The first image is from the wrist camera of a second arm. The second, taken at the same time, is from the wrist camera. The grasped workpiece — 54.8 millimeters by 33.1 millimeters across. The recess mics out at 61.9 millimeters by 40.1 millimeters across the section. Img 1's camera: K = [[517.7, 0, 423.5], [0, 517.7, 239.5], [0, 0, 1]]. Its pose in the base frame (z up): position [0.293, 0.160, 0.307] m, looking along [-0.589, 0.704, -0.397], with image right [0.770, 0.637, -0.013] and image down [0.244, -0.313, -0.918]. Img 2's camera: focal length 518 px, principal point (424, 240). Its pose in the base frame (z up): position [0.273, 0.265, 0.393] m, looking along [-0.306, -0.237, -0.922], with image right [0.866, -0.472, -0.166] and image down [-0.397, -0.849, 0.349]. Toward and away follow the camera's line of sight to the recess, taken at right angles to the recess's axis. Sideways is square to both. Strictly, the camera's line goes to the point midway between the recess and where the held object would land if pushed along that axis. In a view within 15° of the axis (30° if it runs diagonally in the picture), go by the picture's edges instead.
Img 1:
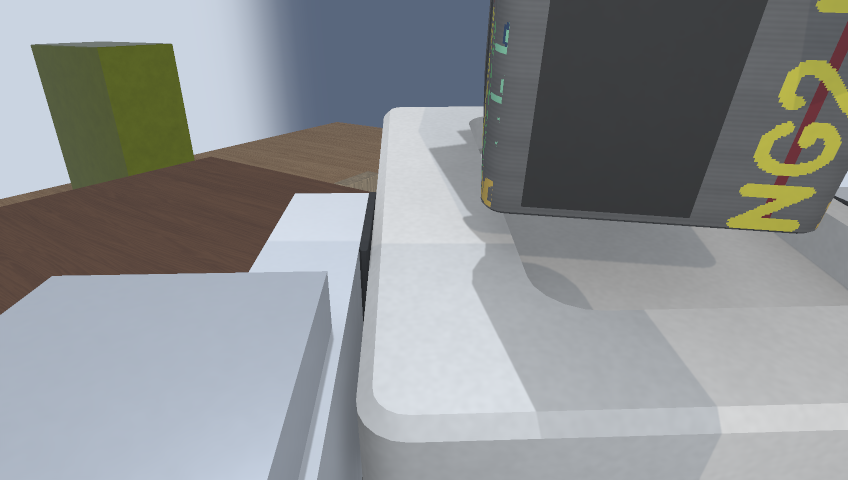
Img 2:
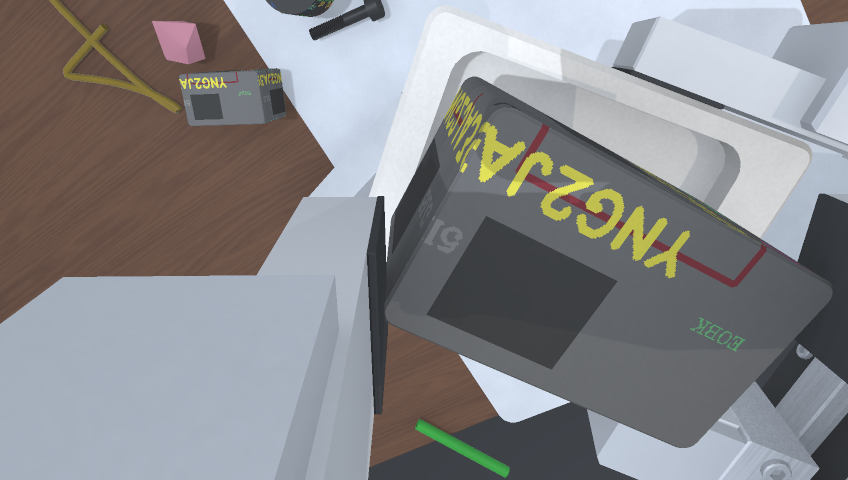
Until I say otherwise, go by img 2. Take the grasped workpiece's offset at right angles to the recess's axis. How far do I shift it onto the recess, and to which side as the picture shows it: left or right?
5.4 mm to the right
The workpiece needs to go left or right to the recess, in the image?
Right
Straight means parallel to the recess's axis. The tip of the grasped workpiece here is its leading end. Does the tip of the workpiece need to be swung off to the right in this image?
Yes.
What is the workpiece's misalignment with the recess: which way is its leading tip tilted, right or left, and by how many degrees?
Left, 3 degrees
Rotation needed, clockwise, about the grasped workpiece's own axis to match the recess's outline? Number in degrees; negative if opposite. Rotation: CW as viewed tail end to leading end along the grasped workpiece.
-8
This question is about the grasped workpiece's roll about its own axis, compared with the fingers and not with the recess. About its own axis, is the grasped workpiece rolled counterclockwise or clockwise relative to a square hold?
Clockwise
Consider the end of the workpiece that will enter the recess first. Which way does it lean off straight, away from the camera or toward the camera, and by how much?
Toward the camera, 3°
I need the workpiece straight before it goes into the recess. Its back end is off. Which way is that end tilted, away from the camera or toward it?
Away from the camera.
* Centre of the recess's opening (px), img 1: (628, 176)
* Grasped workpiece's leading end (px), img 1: (600, 122)
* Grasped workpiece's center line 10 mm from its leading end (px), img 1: (616, 49)
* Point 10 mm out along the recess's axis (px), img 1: (643, 106)
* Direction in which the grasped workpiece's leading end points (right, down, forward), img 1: [-0.02, 0.83, 0.56]
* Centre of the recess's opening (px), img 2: (565, 191)
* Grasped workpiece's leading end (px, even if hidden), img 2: (547, 215)
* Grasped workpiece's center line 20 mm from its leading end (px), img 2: (576, 257)
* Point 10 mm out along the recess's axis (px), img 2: (575, 206)
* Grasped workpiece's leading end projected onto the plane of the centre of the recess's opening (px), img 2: (541, 204)
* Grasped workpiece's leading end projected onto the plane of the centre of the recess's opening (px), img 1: (592, 167)
